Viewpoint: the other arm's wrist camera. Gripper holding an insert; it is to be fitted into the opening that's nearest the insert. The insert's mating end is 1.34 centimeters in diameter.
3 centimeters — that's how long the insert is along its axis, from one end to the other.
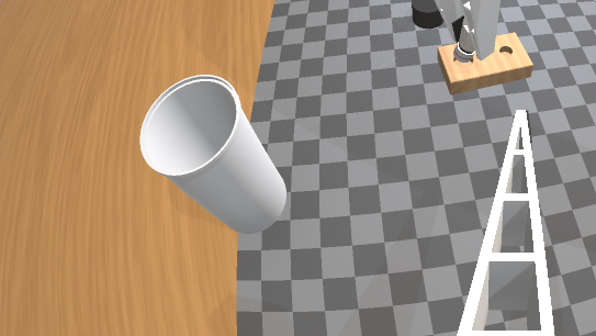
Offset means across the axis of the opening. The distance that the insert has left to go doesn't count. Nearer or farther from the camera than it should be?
farther
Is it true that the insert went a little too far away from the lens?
Yes
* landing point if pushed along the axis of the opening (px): x=461, y=57
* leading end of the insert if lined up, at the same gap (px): x=463, y=57
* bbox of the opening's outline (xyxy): [453, 52, 472, 66]
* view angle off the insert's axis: 46°
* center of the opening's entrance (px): x=463, y=59
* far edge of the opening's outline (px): x=463, y=52
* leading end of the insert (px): x=462, y=55
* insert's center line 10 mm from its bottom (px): x=467, y=46
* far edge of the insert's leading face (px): x=462, y=49
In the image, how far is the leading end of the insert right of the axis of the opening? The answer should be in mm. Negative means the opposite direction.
-1
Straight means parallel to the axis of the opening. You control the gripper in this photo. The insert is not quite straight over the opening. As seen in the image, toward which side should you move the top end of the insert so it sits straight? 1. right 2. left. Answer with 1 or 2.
2
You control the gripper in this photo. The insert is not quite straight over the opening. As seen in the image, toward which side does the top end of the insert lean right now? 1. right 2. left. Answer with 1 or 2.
1
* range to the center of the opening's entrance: 28.2 cm
